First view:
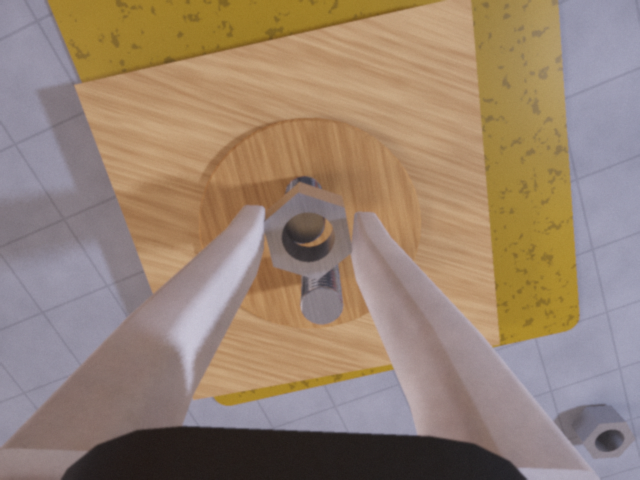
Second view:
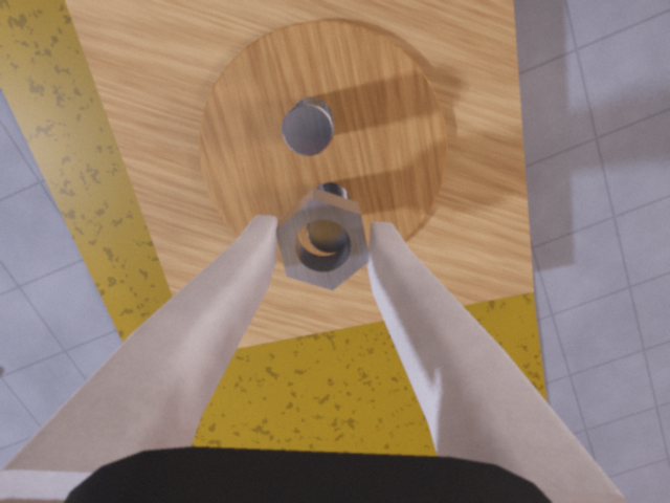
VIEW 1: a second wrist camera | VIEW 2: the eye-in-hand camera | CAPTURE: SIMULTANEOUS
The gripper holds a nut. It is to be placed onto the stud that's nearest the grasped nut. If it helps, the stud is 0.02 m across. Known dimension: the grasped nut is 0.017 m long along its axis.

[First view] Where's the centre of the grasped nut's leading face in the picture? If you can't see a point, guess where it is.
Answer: (308, 223)
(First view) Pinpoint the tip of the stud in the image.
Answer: (302, 223)
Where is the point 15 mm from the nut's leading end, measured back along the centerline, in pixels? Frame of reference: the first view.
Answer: (308, 236)
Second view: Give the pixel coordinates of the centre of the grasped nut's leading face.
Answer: (323, 231)
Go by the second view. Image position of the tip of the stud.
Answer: (330, 231)
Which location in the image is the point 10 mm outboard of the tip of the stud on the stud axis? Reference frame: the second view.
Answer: (330, 240)
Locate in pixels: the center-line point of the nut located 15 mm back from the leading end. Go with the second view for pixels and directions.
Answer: (323, 244)
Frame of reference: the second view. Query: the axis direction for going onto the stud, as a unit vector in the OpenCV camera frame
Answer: [-0.01, -0.34, 0.94]
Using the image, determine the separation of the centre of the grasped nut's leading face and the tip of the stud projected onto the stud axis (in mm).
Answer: 0 mm
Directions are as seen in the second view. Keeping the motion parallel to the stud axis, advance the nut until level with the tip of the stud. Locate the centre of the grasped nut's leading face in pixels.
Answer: (323, 231)
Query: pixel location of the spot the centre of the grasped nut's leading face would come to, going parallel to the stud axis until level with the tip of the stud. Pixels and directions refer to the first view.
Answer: (308, 223)
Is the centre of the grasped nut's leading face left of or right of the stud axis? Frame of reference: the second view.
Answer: Left
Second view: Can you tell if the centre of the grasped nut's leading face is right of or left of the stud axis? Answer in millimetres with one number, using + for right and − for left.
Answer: -3
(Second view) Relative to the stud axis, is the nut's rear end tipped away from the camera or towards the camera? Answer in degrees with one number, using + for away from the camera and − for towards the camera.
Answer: 0
